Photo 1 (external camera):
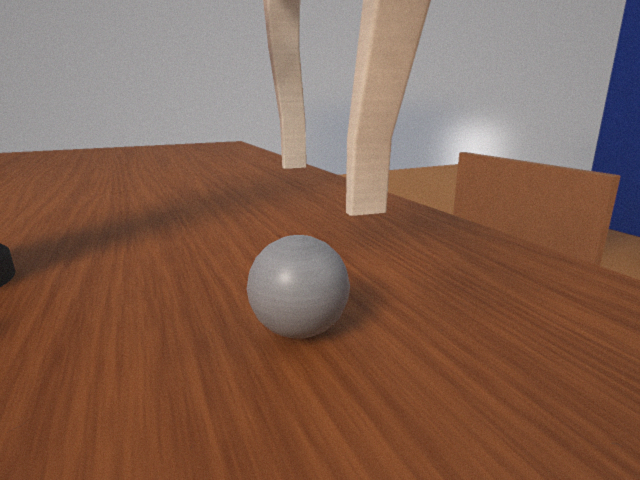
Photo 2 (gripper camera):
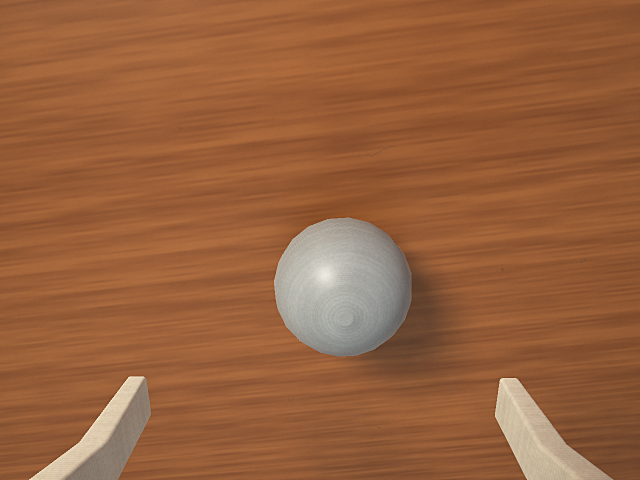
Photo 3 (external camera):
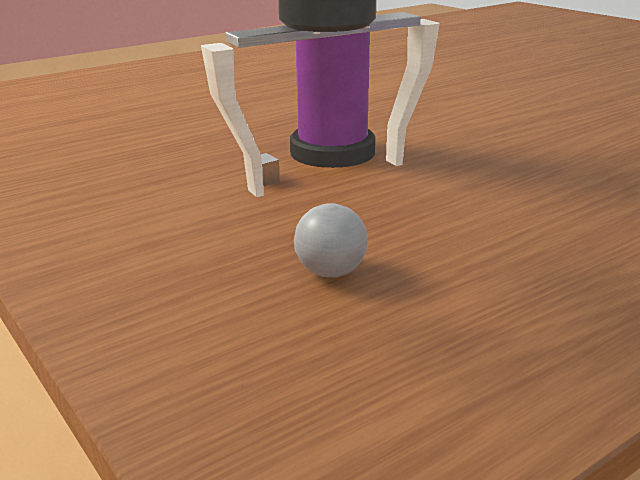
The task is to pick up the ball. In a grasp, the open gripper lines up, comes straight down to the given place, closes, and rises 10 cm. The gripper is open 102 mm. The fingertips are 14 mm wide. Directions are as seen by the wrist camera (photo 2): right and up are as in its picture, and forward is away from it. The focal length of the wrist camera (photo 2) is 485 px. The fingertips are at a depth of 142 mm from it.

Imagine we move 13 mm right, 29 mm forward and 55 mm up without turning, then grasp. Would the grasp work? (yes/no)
no

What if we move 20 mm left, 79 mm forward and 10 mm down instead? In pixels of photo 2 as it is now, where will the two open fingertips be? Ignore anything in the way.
(166, 363) and (390, 364)

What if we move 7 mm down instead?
(148, 418) and (497, 420)

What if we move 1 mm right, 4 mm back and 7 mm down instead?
(146, 427) and (504, 429)

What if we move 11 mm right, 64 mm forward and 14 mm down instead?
(228, 380) and (468, 381)

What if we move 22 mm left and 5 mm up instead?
(73, 379) and (421, 381)

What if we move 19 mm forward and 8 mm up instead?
(169, 354) and (477, 355)

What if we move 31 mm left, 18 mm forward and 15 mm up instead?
(72, 333) and (382, 334)
